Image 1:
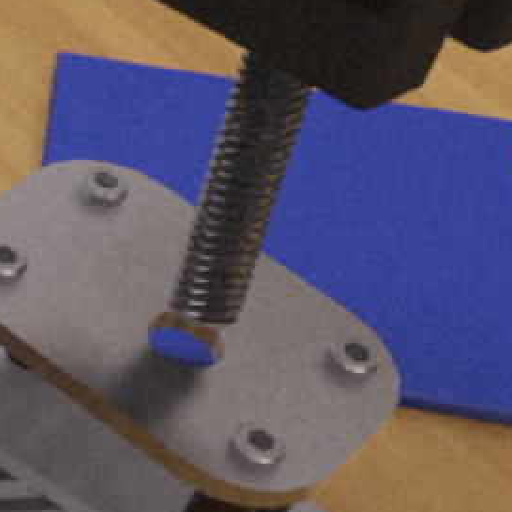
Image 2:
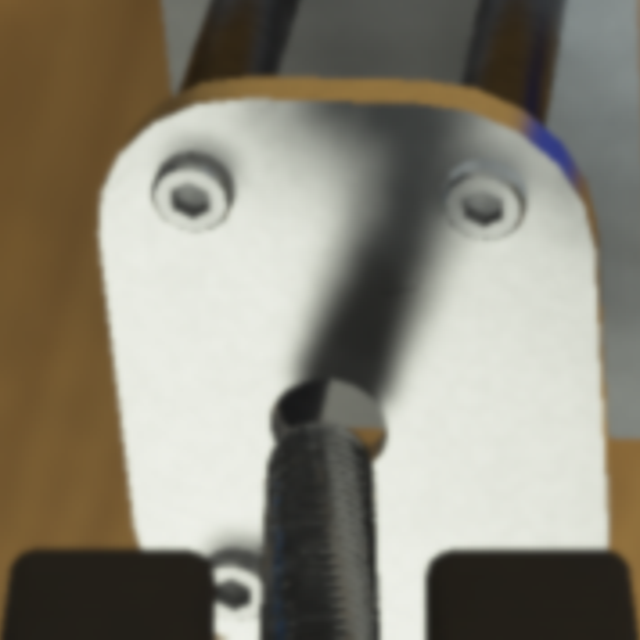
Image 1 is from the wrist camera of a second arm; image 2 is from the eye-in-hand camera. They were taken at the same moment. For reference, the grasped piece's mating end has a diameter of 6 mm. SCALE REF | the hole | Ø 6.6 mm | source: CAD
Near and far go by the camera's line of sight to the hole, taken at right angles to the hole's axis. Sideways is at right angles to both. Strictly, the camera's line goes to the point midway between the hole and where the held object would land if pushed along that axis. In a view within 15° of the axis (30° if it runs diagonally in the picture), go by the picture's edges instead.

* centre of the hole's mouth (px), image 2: x=328, y=427
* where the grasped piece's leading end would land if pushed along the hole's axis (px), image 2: x=329, y=429
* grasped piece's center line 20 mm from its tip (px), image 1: x=271, y=88
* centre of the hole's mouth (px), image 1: x=185, y=339
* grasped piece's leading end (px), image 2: x=319, y=470

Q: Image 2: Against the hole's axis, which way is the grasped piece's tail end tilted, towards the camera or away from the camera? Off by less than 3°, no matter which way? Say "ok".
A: towards

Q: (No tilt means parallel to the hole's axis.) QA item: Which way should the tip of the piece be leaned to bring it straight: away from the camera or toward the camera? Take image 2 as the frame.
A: The tip should be leaned 14.4° toward the camera.
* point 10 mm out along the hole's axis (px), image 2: x=299, y=550
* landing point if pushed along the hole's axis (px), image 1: x=187, y=340
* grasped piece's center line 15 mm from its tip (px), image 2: x=319, y=609
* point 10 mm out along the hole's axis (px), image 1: x=230, y=254
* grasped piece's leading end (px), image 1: x=202, y=311

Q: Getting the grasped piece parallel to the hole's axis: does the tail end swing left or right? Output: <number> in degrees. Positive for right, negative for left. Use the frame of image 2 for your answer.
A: -6.1

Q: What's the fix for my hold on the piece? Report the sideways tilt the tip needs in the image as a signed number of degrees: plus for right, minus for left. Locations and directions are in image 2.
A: 6.1°
